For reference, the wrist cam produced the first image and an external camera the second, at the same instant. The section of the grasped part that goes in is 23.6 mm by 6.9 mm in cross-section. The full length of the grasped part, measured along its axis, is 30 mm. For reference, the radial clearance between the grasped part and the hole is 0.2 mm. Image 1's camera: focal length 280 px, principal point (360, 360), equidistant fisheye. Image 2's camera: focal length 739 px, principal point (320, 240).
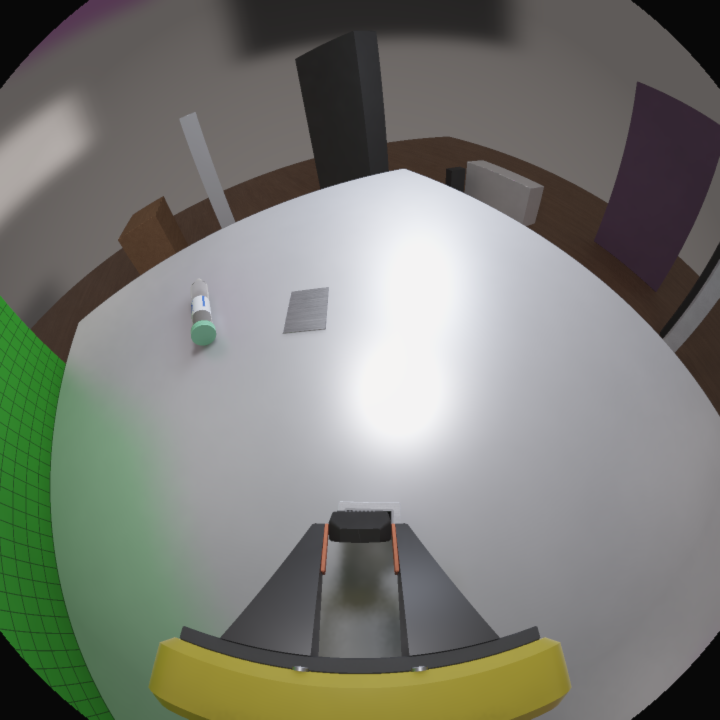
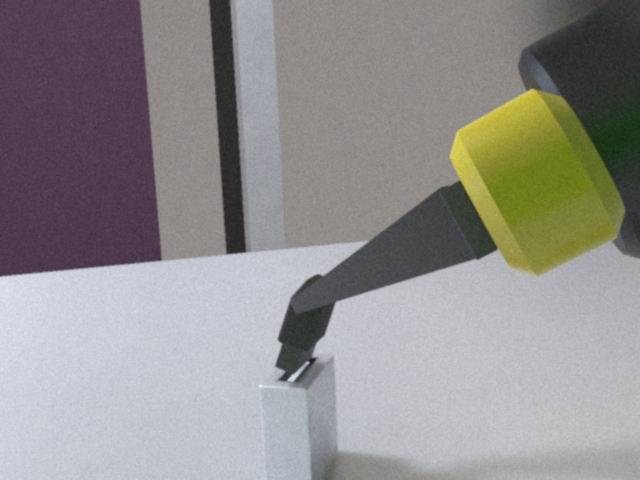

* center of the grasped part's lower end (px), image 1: (359, 516)
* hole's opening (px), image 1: (368, 517)
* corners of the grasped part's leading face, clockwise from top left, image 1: (337, 510), (382, 510), (382, 522), (337, 522)
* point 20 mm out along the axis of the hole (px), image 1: (365, 515)
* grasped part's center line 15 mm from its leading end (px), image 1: (359, 525)
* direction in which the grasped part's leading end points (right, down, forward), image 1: [0.00, 0.27, 0.96]
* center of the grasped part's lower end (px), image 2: (293, 362)
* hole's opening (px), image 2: (298, 368)
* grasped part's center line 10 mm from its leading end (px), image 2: (302, 334)
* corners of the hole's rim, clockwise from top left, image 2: (299, 356), (318, 357), (298, 382), (277, 381)
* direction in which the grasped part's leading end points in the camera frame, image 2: [-0.31, 0.94, 0.16]
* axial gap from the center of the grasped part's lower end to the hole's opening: 4.0 mm
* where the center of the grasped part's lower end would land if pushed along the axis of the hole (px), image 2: (294, 373)
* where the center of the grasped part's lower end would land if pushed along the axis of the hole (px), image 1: (360, 516)
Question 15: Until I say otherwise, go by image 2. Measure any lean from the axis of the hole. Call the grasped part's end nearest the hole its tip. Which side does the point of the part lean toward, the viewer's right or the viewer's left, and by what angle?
The viewer's left, 20°
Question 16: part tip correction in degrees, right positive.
20
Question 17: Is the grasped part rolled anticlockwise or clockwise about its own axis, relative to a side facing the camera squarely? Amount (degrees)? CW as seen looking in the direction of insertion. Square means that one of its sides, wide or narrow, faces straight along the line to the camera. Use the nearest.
clockwise, 10 deg
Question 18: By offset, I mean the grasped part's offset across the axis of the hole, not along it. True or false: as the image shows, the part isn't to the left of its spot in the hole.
False
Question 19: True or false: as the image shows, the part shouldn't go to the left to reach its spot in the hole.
True
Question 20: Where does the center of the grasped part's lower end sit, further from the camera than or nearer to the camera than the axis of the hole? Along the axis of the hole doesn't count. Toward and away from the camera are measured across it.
nearer
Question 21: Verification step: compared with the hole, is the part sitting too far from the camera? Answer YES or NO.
NO
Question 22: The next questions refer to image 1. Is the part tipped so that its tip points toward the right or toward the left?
Its tip points toward the left.
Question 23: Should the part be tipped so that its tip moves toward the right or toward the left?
Its tip should move toward the right.
